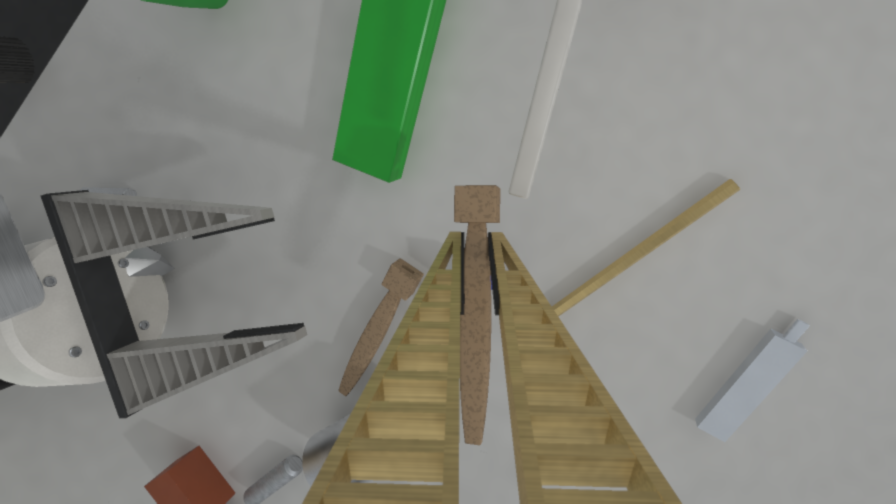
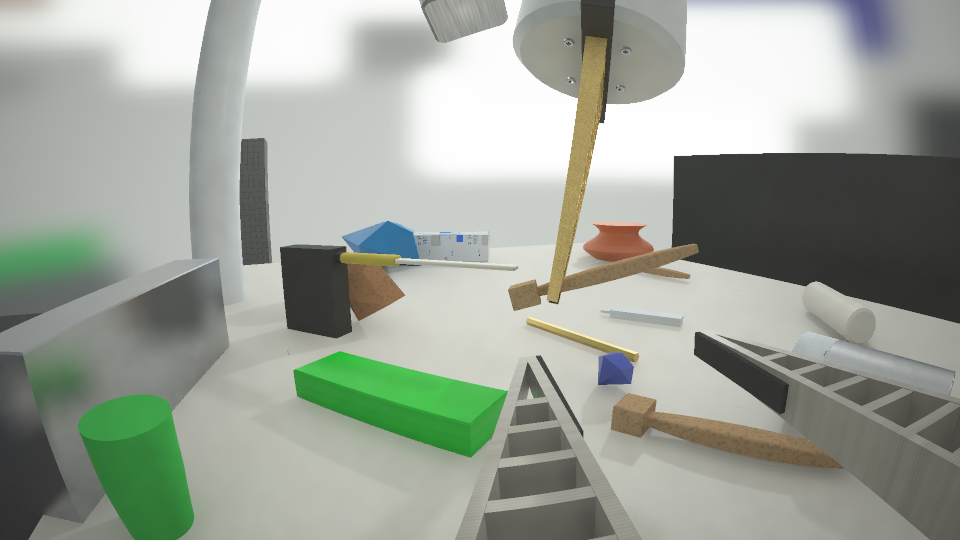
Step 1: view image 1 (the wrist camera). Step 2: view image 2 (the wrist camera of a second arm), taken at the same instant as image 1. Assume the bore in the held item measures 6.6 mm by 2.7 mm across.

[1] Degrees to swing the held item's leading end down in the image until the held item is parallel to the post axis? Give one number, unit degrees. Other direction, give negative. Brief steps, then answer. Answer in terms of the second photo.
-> Leading end at (511, 298)
50 mm back along its center line: (626, 267)
If it were straight, that would be at (630, 308)
The difference has a component of 40.2 px up in the image
At about 2.47 px/mm, that's 40.2 / 2.47 = 16.3 mm
Its back end leans asin(16.3 / 50) = 19° that way, so its leading end points down in the image
=> -19

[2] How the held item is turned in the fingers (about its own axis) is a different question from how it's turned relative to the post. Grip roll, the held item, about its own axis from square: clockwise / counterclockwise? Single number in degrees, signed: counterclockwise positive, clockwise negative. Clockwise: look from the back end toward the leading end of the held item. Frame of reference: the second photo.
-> 14

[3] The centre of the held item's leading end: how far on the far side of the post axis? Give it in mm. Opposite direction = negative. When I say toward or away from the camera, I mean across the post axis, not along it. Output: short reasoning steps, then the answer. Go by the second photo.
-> The second photo: leading end at (511, 298), post at (516, 268)
The first photo: leading end at (477, 186), post at (518, 196)
Let g be the gap along the axis, d the offset away from the second photo's camera, and s the offset downward in the second photo
s ≈ 13.2 mm
In the second photo it looks -1.2 mm out along the axis: 0.95 g + 0.32 d - 0.01 s = -1.2
In the first photo it looks -13.0 mm across the axis (right is positive): 1.0 d - 0.07 s = -13.0
Solving: g = 2.9 mm, d = -12.1 mm
=> -12.1

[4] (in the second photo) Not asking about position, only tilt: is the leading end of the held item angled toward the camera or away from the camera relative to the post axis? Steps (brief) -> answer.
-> If it were straight, the held item would be seen about 71° from end-on
It's seen about 84° from end-on
Its back end leans 84 - 71 = 13° away from the camera, so its leading end points toward the camera
=> toward

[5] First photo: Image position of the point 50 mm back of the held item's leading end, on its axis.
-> (475, 343)

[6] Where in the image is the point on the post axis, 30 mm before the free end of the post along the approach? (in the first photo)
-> (493, 287)

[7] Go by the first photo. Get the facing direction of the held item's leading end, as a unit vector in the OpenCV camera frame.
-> [0.01, -1.00, -0.03]

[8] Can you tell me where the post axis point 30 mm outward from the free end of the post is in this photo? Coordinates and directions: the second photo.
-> (582, 272)

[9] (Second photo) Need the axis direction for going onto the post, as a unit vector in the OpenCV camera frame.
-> [-0.92, -0.06, 0.39]

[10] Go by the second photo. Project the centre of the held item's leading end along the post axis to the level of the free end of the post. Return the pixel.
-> (505, 297)

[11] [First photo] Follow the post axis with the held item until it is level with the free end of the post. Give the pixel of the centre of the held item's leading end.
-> (479, 177)

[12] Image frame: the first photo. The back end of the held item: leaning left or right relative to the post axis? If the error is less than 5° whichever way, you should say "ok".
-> right
